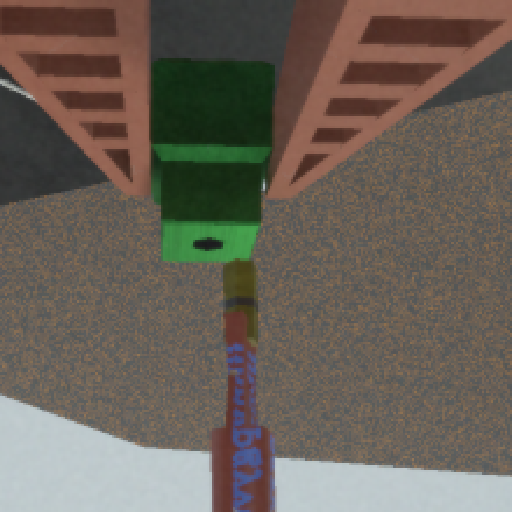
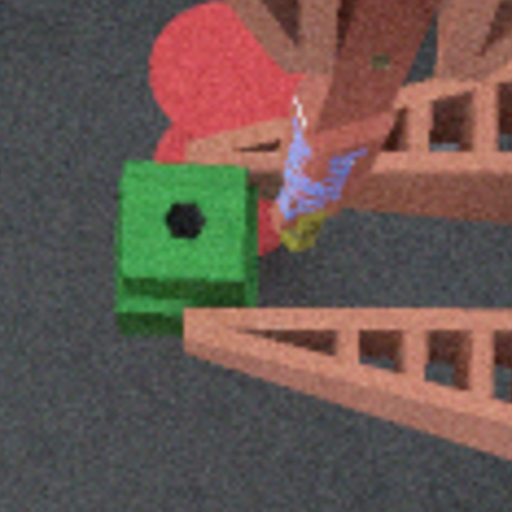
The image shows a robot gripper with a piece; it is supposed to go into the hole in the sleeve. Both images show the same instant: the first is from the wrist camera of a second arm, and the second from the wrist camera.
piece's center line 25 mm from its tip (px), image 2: (325, 159)
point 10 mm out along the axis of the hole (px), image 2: (182, 192)
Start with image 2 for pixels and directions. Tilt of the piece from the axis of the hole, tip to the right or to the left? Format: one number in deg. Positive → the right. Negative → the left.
-4
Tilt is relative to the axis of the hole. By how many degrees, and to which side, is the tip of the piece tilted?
4° to the left
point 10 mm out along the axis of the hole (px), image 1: (207, 309)
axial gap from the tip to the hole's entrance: 8.1 mm
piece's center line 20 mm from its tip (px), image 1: (242, 407)
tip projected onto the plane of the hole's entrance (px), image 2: (294, 255)
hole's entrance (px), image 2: (185, 220)
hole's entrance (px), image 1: (208, 244)
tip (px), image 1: (240, 265)
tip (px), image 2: (297, 233)
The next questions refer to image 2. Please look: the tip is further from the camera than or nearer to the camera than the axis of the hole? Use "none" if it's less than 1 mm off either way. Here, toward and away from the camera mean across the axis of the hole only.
nearer
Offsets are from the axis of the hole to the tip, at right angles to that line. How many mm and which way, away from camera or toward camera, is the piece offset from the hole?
3.7 mm toward the camera.
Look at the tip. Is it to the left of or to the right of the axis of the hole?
right
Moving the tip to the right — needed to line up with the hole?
no
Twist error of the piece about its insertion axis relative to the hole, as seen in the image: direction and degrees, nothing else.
counterclockwise 21°
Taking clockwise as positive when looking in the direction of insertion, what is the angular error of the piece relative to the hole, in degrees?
-21°
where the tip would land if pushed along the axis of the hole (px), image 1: (240, 206)
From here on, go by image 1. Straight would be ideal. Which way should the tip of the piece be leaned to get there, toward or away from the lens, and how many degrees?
Toward the lens, 4°
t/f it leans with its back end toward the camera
true
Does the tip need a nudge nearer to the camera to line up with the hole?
no
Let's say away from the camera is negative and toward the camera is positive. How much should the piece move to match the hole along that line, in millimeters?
-13.3 mm
